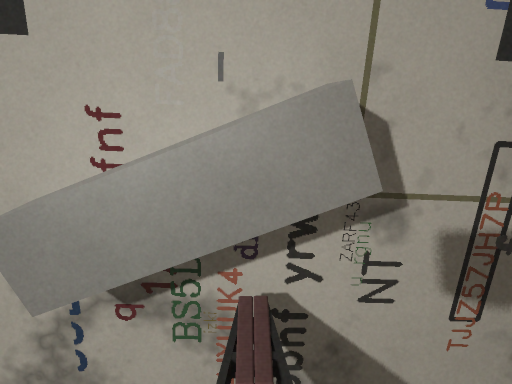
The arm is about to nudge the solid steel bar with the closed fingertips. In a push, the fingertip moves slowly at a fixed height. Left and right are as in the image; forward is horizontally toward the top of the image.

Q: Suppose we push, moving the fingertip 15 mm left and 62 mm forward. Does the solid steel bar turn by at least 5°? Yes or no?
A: Yes
